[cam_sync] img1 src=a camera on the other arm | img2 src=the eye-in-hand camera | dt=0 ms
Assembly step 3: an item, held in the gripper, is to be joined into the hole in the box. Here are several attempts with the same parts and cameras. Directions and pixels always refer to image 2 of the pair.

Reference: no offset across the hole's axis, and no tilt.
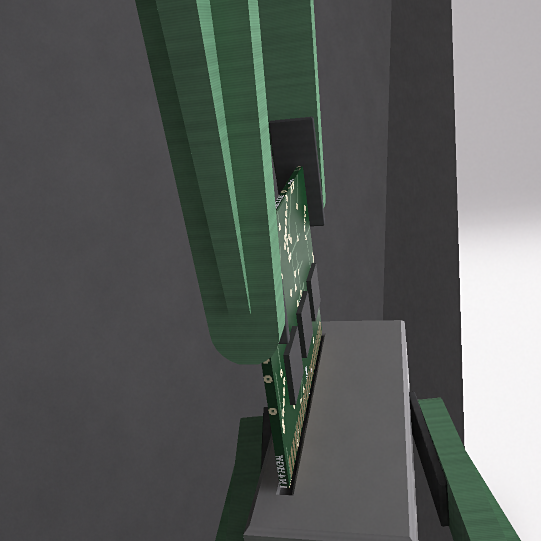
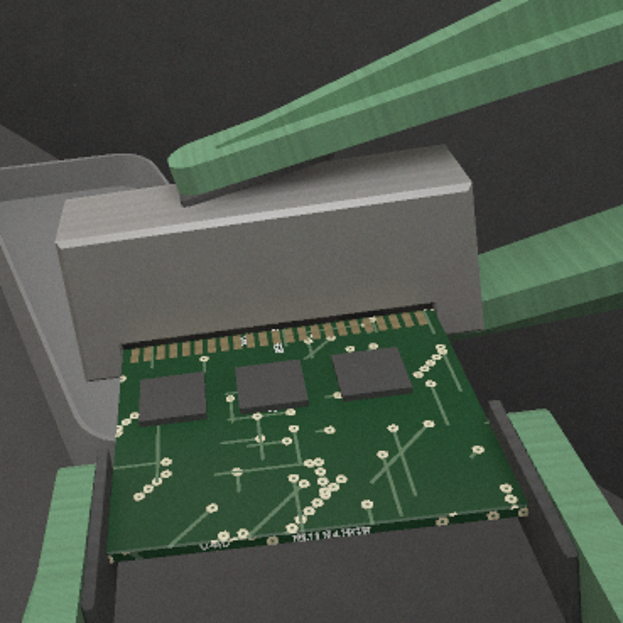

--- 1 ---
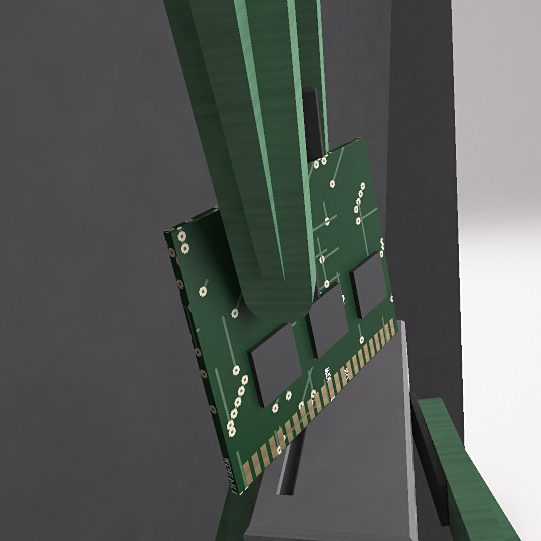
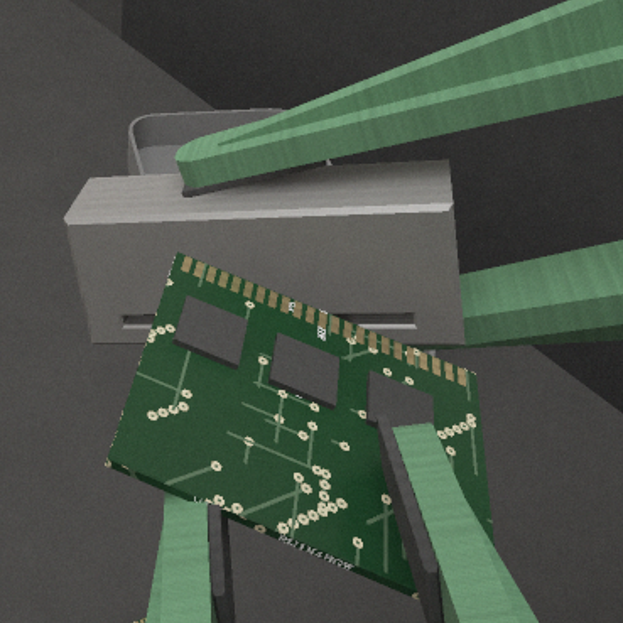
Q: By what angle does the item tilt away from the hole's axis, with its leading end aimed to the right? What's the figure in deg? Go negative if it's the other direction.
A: -1
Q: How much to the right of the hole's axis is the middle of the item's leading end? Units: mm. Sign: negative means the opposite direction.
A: 9.3
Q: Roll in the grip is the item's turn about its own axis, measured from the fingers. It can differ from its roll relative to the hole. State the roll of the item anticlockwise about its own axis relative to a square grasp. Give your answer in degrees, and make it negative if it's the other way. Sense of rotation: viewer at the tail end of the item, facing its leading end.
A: -28
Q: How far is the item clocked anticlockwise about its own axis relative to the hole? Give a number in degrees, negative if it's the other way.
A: -29

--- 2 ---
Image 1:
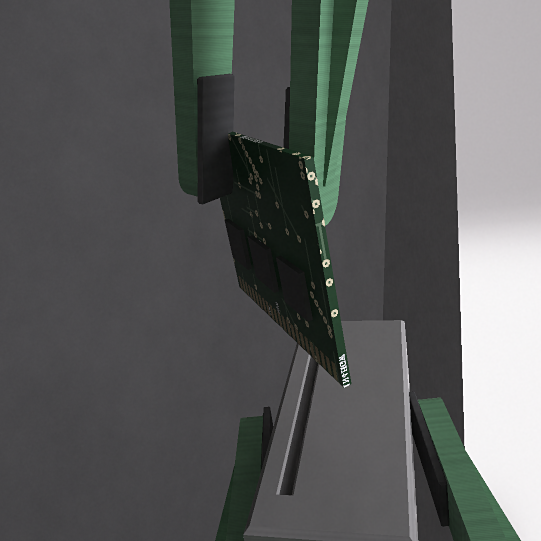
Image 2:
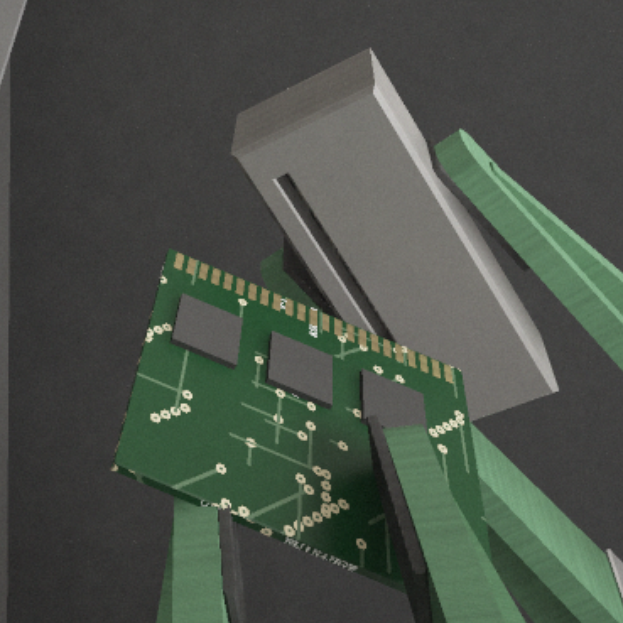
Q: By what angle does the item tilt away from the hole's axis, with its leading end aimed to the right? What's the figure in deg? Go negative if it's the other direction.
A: 1
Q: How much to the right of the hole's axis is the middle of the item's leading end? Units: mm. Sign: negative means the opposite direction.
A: -6.8
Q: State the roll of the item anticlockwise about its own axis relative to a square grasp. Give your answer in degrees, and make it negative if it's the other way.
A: -30
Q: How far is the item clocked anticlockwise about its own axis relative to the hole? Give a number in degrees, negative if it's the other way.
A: 36

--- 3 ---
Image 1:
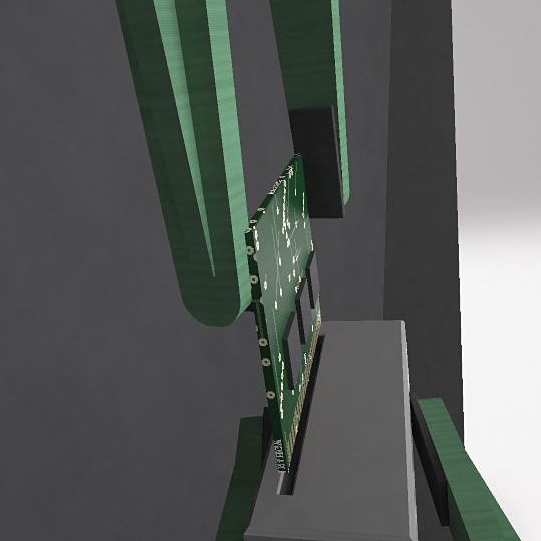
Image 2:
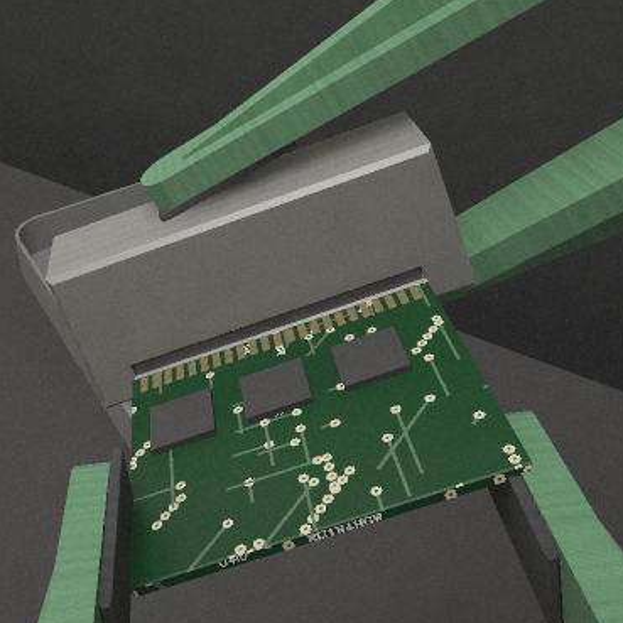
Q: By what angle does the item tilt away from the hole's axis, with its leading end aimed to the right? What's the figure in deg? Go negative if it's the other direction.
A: 0
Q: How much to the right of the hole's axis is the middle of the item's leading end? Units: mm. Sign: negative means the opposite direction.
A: 0.0
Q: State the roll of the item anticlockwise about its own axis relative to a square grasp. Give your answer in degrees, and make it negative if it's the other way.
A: 12
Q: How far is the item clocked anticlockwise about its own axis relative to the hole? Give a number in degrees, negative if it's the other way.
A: 0
